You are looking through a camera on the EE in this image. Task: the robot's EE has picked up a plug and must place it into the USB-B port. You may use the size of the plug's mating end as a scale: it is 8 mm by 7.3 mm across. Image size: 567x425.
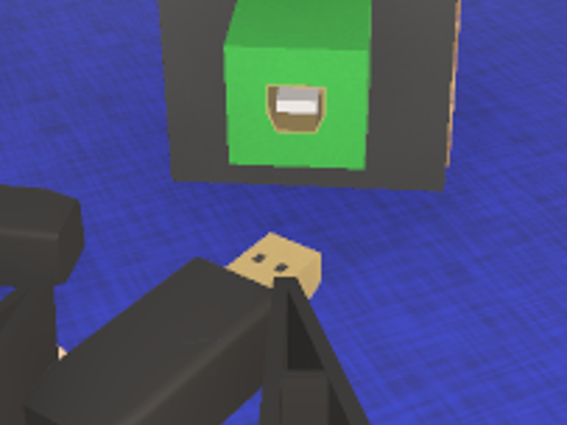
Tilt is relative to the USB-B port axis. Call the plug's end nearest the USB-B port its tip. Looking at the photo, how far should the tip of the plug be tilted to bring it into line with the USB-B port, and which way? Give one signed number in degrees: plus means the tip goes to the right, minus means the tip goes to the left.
-31°

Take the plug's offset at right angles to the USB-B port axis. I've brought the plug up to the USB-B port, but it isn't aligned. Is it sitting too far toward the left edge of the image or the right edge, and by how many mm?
The right edge, 3 mm

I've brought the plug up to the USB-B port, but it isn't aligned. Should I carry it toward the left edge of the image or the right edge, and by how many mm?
The left edge, 3 mm
